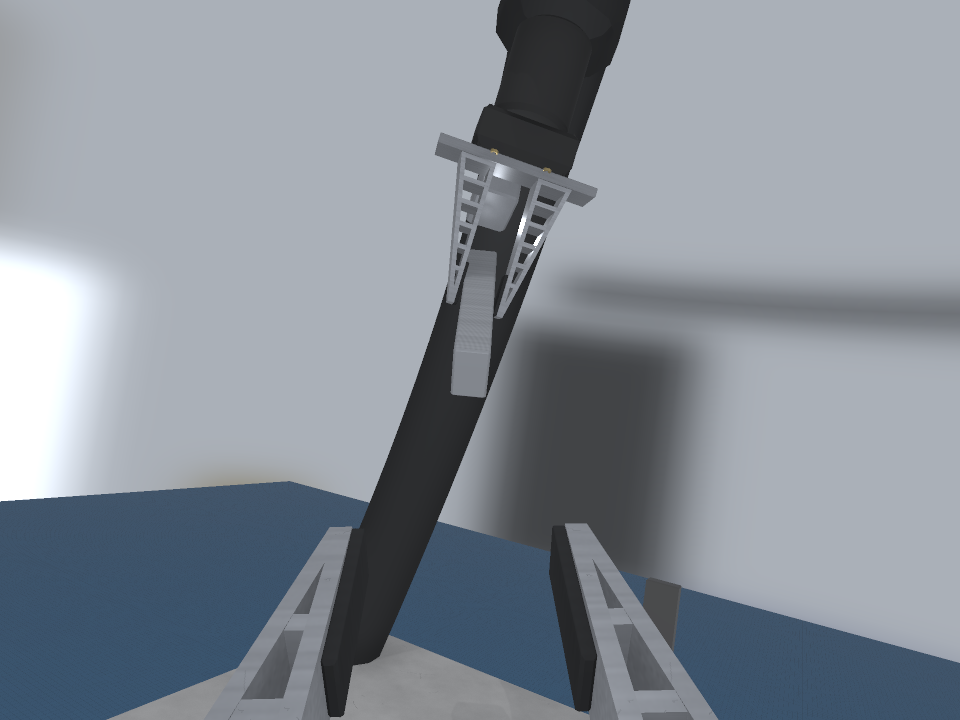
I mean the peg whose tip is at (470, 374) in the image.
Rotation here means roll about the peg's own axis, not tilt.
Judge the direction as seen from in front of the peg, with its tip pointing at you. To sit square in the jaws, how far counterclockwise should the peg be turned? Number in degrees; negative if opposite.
-14
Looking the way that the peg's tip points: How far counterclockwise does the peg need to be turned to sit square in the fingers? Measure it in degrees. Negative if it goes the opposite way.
14
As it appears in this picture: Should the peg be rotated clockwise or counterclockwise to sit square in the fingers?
clockwise
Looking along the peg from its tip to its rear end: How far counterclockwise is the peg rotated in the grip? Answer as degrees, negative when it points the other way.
14
